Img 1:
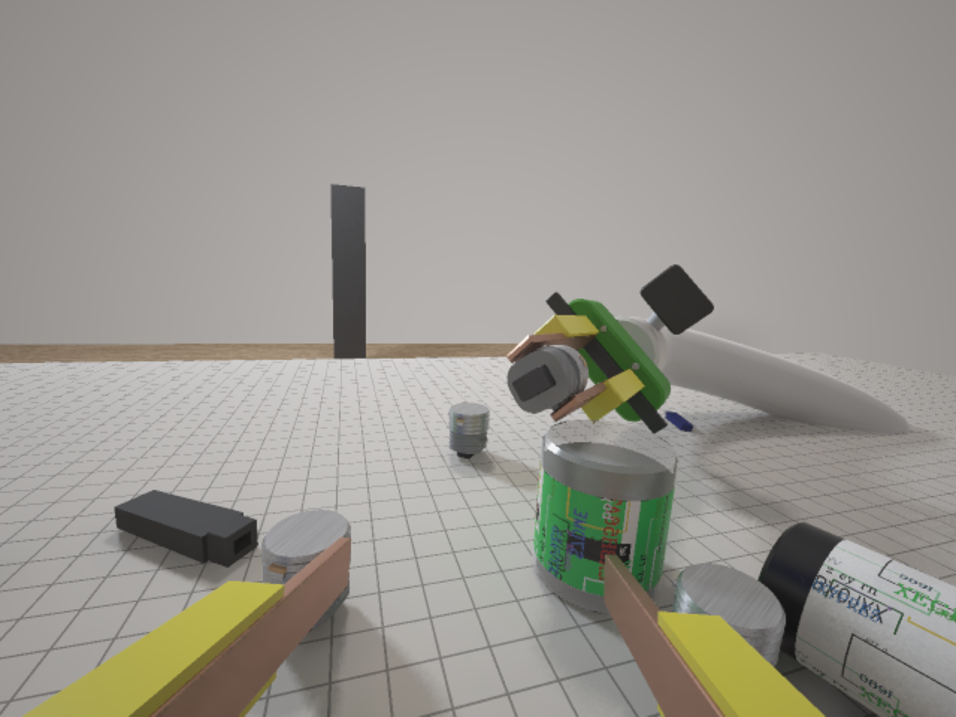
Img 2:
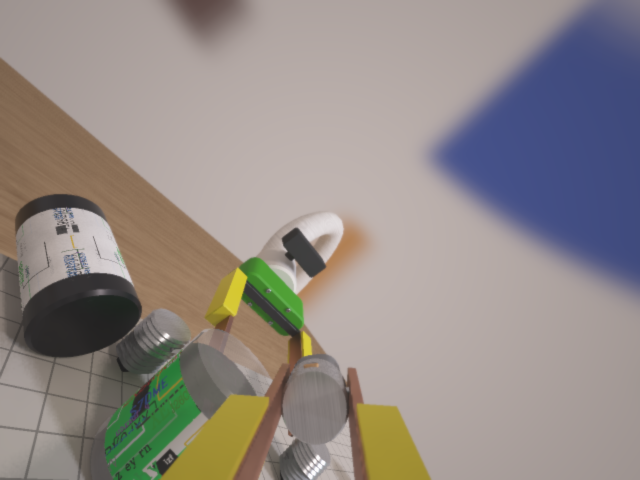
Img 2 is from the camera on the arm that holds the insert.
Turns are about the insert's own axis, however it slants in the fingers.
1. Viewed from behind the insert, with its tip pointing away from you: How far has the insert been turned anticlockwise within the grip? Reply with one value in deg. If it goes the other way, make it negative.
+10

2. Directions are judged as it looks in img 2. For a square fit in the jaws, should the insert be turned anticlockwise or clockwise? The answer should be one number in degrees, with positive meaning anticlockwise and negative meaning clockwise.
-10

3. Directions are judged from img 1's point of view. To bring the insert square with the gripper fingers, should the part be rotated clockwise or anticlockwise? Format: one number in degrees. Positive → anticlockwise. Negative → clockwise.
+10
